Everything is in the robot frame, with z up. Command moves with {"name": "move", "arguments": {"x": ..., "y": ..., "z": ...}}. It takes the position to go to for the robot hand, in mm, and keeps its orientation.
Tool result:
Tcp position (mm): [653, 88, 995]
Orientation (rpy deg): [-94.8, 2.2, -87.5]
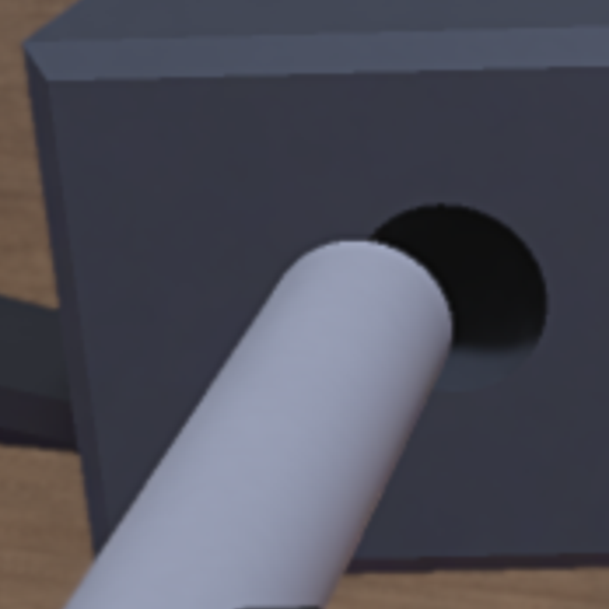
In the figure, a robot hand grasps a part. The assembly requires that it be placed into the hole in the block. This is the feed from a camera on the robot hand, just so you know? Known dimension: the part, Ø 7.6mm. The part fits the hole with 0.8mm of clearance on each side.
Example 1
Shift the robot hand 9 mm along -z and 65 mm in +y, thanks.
{"name": "move", "arguments": {"x": 653, "y": 153, "z": 986}}
